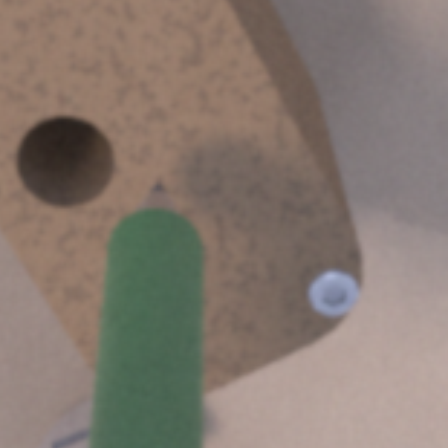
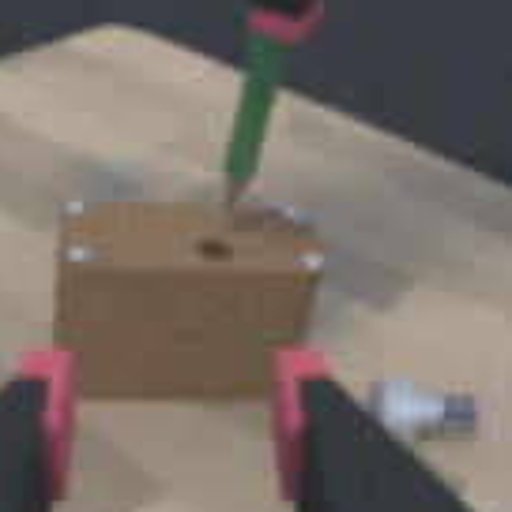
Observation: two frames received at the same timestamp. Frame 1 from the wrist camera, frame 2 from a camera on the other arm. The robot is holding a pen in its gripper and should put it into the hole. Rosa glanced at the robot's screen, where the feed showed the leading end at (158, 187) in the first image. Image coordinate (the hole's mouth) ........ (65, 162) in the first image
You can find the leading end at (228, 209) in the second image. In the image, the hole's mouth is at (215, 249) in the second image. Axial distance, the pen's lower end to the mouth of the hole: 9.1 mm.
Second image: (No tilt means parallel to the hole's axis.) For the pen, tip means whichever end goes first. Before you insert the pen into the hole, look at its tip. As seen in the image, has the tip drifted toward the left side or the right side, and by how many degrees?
The left side, 4 degrees
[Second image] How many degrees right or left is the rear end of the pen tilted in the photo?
4° right.
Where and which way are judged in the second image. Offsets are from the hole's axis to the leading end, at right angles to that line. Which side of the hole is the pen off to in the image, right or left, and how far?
Right, 2.1 mm
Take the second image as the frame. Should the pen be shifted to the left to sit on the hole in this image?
Yes
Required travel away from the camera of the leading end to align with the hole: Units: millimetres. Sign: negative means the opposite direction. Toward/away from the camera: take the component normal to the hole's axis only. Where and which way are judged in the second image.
-10.5
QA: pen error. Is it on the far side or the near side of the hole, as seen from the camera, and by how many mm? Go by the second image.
Far side, 10.5 mm
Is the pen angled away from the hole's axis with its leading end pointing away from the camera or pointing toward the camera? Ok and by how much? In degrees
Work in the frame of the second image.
away, 3°
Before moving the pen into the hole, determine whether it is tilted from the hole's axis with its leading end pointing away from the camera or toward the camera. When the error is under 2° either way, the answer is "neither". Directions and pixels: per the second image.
away
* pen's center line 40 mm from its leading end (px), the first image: (148, 389)
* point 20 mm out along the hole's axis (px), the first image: (58, 234)
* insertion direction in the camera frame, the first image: [0.00, -0.45, 0.89]
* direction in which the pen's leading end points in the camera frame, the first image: [0.03, -0.52, 0.86]
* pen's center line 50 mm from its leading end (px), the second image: (264, 67)
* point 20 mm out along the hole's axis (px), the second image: (224, 194)
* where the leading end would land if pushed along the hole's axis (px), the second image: (224, 233)
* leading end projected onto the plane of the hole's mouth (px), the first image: (157, 157)
